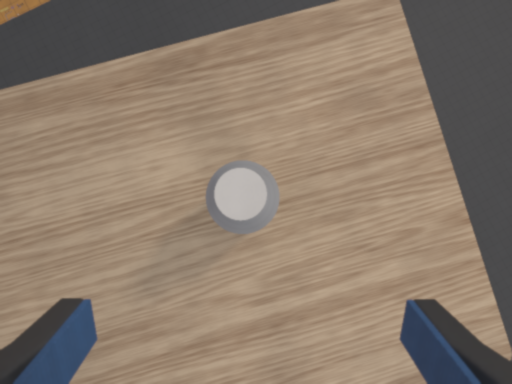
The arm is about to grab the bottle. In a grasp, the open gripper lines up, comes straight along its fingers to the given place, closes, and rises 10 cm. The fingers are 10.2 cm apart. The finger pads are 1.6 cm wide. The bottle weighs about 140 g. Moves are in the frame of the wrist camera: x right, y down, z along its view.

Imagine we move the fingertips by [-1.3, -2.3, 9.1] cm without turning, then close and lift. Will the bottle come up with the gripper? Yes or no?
No
